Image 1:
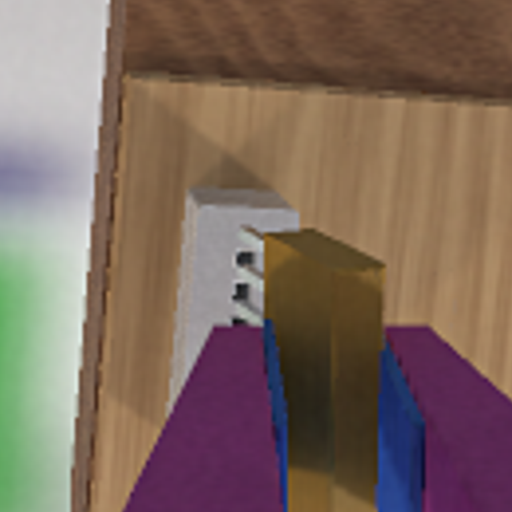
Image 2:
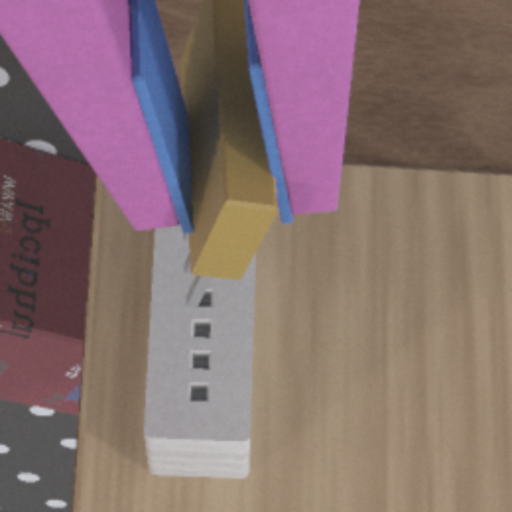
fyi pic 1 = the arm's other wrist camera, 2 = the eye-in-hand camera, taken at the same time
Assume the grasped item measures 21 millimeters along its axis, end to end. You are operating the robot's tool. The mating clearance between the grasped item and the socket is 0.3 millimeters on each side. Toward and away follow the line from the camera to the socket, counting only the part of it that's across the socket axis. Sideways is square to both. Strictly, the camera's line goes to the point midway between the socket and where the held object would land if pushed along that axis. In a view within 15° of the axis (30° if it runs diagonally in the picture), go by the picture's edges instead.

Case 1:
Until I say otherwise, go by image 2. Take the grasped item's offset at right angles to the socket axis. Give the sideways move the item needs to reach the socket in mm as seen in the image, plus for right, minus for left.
+1.1 mm
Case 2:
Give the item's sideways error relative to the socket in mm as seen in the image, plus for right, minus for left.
-1.1 mm
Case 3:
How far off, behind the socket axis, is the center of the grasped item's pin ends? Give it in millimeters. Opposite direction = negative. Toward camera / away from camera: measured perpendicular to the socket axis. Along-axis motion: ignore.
+4.9
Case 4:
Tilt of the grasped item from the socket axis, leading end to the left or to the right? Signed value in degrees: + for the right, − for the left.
-14
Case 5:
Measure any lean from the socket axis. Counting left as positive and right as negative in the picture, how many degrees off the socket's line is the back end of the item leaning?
-14°
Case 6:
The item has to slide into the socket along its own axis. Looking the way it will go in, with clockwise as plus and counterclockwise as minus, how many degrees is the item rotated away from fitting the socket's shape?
-5°
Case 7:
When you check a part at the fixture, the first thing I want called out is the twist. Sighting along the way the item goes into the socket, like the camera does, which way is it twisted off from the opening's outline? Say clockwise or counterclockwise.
counterclockwise
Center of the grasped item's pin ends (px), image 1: (243, 326)
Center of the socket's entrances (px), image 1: (237, 343)
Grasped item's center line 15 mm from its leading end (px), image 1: (321, 384)
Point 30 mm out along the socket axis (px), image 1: (305, 481)
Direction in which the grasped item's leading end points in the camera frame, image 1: [-0.41, -0.10, 0.91]
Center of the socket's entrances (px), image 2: (202, 313)
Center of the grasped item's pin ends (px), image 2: (187, 220)
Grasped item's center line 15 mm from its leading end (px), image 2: (227, 129)
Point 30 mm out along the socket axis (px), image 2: (197, 132)
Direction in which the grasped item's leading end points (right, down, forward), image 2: [-0.36, 0.31, 0.88]
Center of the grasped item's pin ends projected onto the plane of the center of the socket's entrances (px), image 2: (189, 270)
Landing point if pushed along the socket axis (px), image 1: (227, 296)
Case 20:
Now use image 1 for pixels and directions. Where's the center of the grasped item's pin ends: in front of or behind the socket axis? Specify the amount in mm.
In front, 4.9 mm
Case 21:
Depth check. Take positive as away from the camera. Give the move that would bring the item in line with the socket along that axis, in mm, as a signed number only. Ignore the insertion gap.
+4.9
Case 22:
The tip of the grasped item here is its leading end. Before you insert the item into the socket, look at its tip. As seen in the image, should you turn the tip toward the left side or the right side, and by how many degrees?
The right side, 13 degrees
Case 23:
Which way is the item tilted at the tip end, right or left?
Left
